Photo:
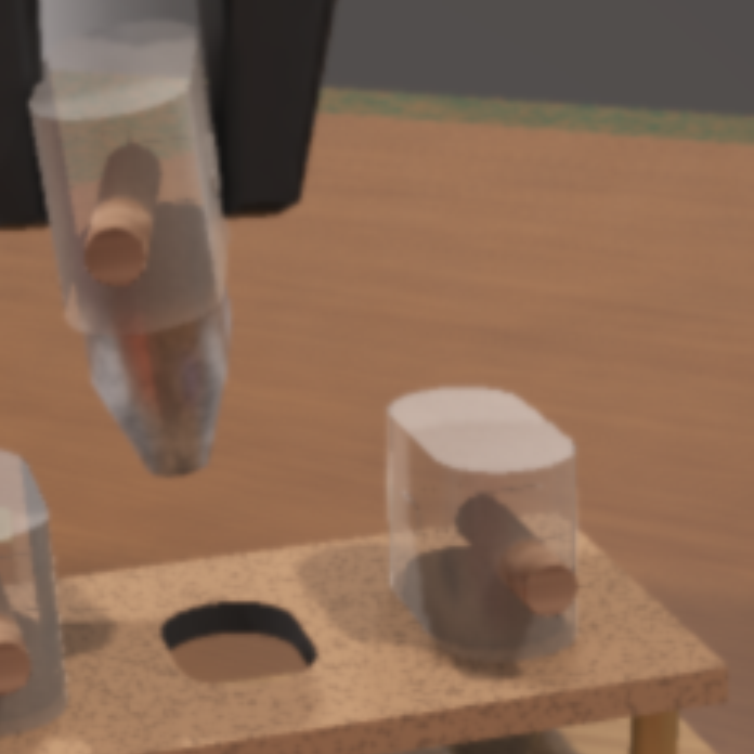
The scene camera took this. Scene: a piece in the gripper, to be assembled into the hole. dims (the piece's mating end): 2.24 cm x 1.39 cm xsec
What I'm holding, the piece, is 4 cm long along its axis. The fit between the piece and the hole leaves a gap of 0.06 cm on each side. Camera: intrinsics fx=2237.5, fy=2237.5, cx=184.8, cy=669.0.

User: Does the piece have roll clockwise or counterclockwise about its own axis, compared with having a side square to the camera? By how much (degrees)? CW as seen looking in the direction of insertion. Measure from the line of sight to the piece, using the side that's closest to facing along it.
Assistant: Clockwise, 7°

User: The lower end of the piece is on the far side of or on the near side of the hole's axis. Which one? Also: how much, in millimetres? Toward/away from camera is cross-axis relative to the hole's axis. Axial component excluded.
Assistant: Near side, 1.5 mm

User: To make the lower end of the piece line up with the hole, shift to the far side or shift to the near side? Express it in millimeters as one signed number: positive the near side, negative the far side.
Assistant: -1.5

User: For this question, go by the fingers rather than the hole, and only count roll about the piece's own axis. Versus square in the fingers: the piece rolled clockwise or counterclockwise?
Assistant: Clockwise

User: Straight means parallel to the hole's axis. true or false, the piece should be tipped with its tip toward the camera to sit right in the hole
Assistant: true

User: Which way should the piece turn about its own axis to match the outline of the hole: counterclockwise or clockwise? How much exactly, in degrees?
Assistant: Counterclockwise, 15°

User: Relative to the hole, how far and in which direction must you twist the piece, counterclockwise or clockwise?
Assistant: Twist it 15° counterclockwise.

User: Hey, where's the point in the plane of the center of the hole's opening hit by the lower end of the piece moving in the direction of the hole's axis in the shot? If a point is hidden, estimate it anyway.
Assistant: (192, 650)

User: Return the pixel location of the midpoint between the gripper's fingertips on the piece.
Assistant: (138, 220)

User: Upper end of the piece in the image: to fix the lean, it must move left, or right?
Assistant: right

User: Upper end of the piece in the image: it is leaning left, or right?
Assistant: left

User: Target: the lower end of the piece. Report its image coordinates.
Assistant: (179, 453)

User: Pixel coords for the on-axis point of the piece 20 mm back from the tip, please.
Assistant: (149, 271)

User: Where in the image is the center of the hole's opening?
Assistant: (237, 641)

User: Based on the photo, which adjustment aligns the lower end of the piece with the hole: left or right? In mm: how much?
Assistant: Right, 4.8 mm

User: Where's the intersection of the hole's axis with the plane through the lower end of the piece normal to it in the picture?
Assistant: (225, 445)

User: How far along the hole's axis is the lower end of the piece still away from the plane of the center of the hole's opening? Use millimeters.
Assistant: 22.2 mm

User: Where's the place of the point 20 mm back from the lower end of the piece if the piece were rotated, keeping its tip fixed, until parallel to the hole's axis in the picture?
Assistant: (165, 261)

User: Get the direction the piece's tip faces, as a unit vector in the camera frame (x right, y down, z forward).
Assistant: [0.15, 0.85, 0.51]

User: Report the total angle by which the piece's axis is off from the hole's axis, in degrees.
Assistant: 9°
